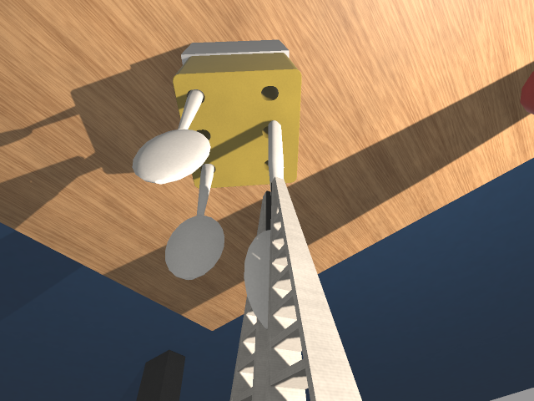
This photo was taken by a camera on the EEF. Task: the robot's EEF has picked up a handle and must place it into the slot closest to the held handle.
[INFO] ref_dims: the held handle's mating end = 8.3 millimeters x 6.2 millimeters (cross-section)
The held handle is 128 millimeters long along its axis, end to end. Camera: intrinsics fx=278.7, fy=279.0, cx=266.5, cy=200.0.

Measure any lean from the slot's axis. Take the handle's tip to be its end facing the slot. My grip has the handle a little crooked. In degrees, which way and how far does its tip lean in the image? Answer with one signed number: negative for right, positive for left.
-7°
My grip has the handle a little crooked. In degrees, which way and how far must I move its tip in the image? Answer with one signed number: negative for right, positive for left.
7°
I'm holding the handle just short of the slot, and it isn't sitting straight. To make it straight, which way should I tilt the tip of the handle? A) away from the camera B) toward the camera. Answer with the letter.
A
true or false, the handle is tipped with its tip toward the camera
true
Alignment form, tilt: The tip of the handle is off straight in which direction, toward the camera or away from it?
The tip is off straight by 8° toward the camera.
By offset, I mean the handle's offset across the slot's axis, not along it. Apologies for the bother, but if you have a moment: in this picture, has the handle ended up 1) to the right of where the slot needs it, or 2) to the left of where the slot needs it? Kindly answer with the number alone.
1
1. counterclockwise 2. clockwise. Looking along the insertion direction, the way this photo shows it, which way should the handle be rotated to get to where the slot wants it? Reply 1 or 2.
1
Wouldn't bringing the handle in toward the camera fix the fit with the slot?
No
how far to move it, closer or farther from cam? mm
farther, 5.4 mm
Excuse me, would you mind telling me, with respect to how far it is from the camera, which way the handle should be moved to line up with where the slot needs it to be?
Farther from the camera
